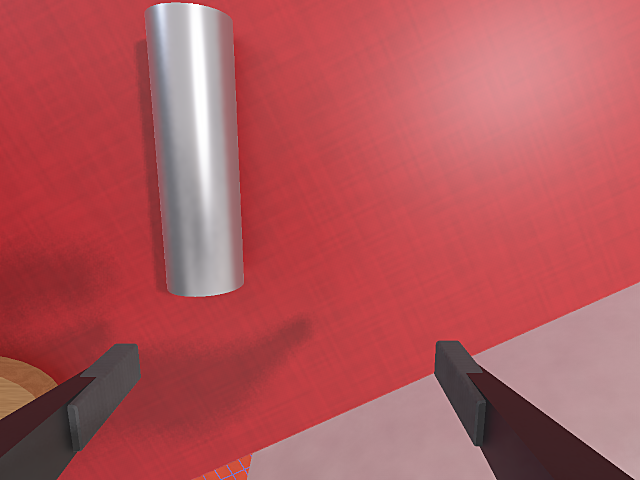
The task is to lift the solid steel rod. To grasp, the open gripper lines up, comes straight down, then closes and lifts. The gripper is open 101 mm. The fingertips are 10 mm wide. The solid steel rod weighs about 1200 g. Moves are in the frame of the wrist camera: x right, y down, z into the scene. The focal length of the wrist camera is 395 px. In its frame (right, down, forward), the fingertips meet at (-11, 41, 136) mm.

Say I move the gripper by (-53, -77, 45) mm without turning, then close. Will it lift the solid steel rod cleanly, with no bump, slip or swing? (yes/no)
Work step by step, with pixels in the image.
Open fingertips: (70, 162) and (291, 161)
Their height above the table: 36 mm
Way in: clear.
The fingers overlap it by 3 mm from their tips.
They meet a corner or a slope.
That's too steep for friction to hold.
Answer: no

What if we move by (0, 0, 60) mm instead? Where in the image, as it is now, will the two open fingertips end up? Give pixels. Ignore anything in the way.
(195, 323) and (399, 321)

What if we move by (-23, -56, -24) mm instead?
(16, 187) and (376, 185)

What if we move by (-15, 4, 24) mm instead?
(130, 351) and (381, 349)

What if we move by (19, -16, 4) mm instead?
(199, 312) and (486, 310)

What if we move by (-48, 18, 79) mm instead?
(117, 349) and (303, 348)

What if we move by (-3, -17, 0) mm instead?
(130, 312) and (425, 310)

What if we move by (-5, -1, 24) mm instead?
(153, 341) and (404, 339)

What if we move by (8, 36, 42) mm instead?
(200, 412) and (425, 409)
